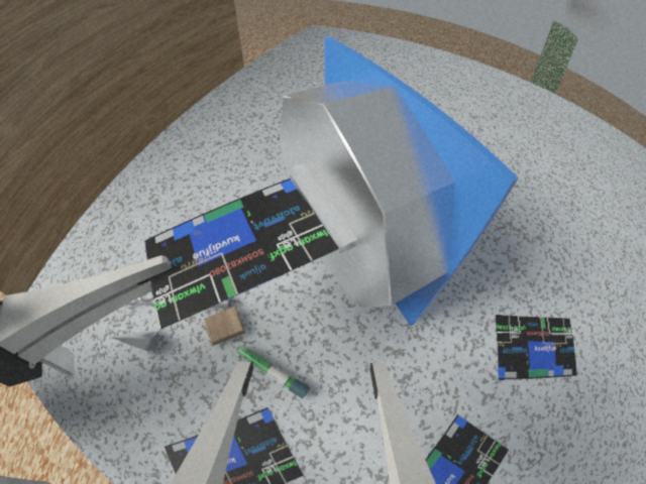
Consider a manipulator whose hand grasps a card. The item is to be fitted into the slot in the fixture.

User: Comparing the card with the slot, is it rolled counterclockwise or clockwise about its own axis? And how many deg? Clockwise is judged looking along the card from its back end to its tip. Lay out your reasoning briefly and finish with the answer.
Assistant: Across its tip, its midline runs from (291, 179) to (337, 246)
Matched to the slot, that would run from (290, 177) to (337, 248)
So it's rolled about 5° counterclockwise
Final answer: counterclockwise, 5°

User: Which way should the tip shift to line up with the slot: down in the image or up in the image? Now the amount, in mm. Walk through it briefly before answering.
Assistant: Tip at (312, 209), slot at (311, 207)
Gap along the axis ≈ 1.6 mm
Pushed straight in, it lands at (314, 208)
Its miss has a component of 2.5 px down in the image
Scale that way ≈ 1.99 px/mm
Offset = 2.5 / 1.99 = 1.3 mm
Final answer: up, 1.3 mm

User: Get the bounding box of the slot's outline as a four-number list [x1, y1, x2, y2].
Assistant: [289, 174, 336, 247]

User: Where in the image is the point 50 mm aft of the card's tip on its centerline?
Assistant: (216, 250)

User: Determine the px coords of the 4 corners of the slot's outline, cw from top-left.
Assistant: (289, 174), (336, 245), (336, 247), (290, 176)

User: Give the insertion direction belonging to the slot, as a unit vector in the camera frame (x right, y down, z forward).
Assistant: [0.88, -0.40, 0.25]

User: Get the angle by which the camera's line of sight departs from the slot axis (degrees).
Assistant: 75°

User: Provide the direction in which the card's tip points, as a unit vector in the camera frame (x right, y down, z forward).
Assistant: [0.88, -0.40, 0.25]

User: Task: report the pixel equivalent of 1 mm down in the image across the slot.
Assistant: 2.0

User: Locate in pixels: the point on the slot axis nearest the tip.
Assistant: (308, 208)
